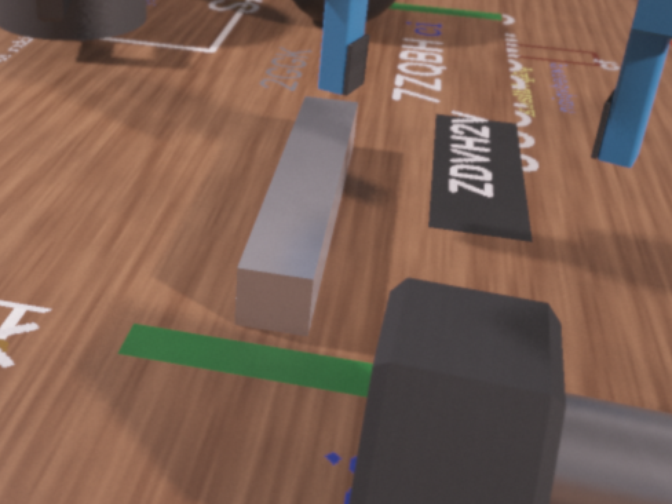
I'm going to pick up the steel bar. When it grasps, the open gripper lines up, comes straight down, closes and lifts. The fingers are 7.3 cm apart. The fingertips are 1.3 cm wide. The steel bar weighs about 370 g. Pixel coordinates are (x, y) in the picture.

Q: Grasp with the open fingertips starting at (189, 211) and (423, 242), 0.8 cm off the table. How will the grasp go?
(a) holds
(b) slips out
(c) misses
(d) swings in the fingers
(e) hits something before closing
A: a
